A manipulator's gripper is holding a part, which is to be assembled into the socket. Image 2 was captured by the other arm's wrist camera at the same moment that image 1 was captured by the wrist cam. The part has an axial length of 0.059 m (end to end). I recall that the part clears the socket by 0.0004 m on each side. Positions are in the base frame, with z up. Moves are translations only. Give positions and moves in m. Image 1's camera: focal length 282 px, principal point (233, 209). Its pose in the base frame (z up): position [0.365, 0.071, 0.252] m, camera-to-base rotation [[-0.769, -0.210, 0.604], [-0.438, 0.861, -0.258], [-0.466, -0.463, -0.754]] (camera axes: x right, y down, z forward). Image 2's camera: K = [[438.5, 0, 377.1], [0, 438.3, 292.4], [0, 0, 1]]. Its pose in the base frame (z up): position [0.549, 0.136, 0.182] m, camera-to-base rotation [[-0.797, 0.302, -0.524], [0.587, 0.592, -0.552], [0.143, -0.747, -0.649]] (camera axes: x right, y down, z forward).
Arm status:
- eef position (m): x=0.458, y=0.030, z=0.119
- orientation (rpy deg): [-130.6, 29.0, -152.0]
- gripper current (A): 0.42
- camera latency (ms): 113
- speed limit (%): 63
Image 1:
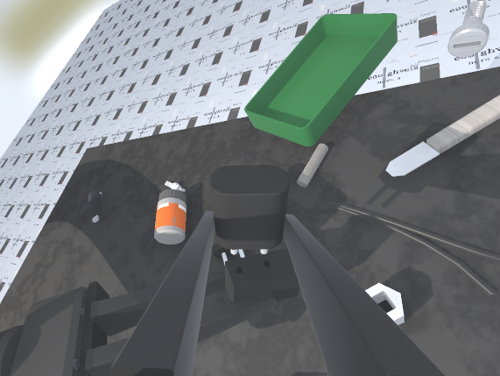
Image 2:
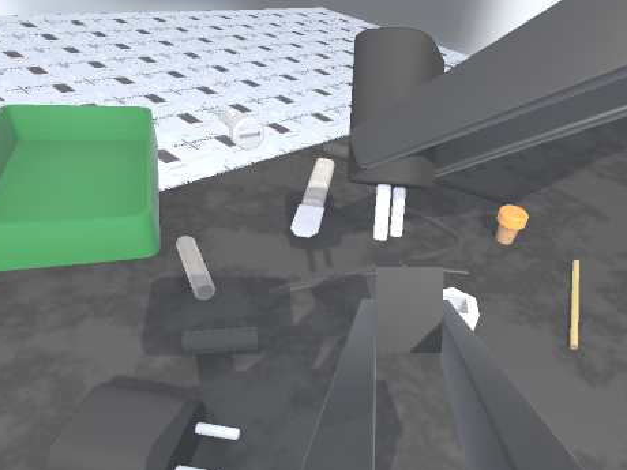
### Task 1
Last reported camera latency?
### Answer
113 ms
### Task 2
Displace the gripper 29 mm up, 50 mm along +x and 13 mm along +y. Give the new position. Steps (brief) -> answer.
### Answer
Now at x=0.458, y=0.030, z=0.119
Move by x=0.050, y=0.013, z=0.029
x: 0.458 + 0.050 = 0.508
y: 0.030 + 0.013 = 0.043
z: 0.119 + 0.029 = 0.148
=> x=0.508, y=0.043, z=0.148
